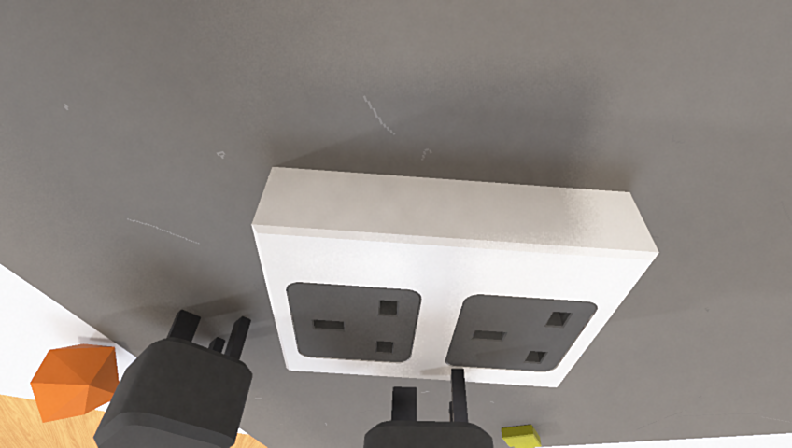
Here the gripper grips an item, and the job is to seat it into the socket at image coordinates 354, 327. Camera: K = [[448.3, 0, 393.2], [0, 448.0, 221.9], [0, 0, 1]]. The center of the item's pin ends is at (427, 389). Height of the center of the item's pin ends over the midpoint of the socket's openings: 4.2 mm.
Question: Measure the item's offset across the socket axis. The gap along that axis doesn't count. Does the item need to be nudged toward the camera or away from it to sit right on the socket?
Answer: Toward it
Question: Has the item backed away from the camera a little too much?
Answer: Yes
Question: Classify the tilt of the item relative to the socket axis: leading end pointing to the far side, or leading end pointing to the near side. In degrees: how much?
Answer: far side, 4°
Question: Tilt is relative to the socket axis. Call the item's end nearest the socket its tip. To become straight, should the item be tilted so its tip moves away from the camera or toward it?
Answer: It should be tilted so its tip moves toward the camera.
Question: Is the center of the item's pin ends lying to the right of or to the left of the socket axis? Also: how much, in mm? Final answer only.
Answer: right, 24 mm
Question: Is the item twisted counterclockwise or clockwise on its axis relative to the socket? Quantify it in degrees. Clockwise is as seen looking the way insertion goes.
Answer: counterclockwise, 7°
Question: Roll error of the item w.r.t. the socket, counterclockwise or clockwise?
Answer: counterclockwise
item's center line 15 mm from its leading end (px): (427, 434)
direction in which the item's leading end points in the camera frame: [0.04, -0.67, 0.74]
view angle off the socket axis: 60°
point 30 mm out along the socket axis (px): (342, 434)
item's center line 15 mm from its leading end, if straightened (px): (428, 436)
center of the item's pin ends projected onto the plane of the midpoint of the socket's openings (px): (427, 377)
